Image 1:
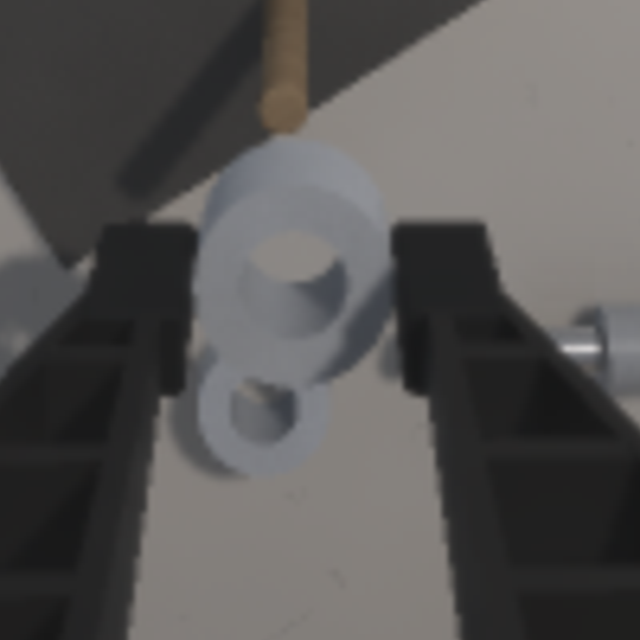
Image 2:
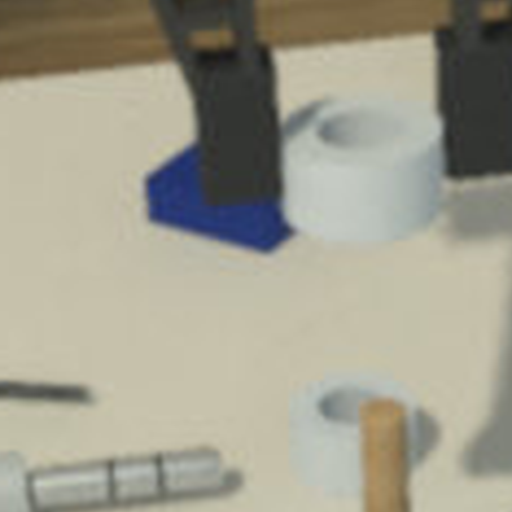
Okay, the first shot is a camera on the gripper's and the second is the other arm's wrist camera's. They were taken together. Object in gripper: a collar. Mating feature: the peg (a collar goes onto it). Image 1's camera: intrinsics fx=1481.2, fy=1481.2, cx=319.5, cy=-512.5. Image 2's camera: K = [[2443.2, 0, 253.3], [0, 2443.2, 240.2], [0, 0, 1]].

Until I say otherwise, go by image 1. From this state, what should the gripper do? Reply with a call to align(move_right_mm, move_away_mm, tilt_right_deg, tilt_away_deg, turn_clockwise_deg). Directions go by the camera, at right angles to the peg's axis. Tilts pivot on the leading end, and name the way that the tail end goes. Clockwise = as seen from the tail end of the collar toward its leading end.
align(-1.3, -0.9, 0, 0, 0)
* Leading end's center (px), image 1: [294, 232]
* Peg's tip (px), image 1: [284, 112]
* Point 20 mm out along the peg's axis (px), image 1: [282, 185]
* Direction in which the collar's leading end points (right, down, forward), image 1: [-0.02, 0.01, 1.00]
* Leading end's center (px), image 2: [363, 206]
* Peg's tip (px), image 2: [383, 408]
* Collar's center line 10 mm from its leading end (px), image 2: [360, 133]
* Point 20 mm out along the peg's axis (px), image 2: [377, 272]
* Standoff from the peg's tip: 29 mm
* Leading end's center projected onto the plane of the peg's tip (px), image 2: [372, 405]
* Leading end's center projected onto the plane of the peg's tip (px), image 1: [294, 119]
